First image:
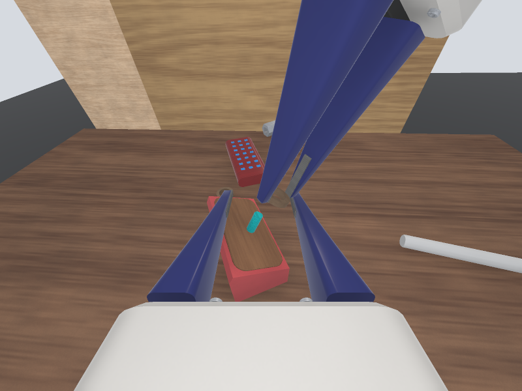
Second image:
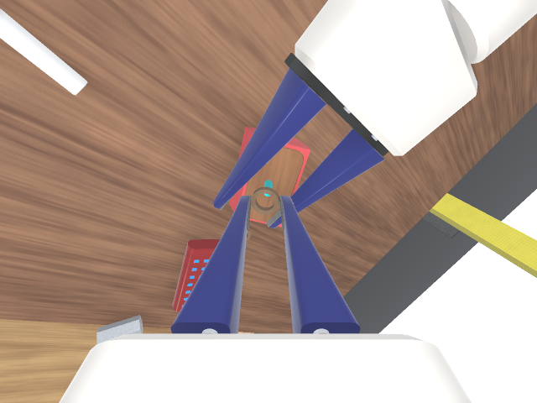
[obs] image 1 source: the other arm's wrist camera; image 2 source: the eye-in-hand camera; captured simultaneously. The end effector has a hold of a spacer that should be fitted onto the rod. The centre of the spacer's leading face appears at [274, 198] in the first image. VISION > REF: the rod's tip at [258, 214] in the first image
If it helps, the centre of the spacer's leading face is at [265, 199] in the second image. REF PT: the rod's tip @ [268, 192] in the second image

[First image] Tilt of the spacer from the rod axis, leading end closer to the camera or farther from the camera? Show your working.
Leading end at [274, 198]
10 mm back along its center line: [281, 188]
If it were straight, that would be at [280, 188]
The difference has a component of 0.6 px farther from the camera
At about 0.65 px/mm, that's 0.6 / 0.65 = 0.9 mm
Its back end leans asin(0.9 / 10) = 5° that way, so its leading end points closer to the camera
Answer: closer
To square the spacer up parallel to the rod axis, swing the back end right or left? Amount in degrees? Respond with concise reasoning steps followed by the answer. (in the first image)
Leading end at [274, 198]
10 mm back along its center line: [281, 188]
If it were straight, that would be at [280, 188]
The difference has a component of 0.8 px right
At about 1.4 px/mm, that's 0.8 / 1.4 = 0.6 mm
Its back end leans asin(0.6 / 10) = 3° that way, so its leading end points left
Answer: left, 3°
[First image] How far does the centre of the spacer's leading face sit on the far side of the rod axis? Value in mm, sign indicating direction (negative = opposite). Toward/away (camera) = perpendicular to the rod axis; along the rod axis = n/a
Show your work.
The first image: leading end at [274, 198], rod at [258, 214]
The second image: leading end at [265, 199], rod at [268, 192]
Let g be the gap along the axis, d the offset away from the first image's camera, and s the offset to the right in the first image
s ≈ 4.7 mm
In the first image it looks 16.0 mm out along the axis: 0.8 g + 0.6 d - 0.01 s = 16.0
In the second image it looks -1.7 mm across the axis (right is positive): -0.82 d - 0.57 s = -1.7
Solving: g = 21.0 mm, d = -1.2 mm
Answer: -1.2
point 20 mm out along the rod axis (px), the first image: [268, 195]
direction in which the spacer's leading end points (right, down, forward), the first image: [-0.46, 0.77, 0.45]
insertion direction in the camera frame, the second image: [0.02, -0.48, 0.88]
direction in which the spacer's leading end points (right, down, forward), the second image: [0.13, -0.48, 0.87]
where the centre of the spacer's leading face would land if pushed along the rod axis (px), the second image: [266, 187]
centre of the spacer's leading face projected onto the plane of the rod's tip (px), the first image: [263, 218]
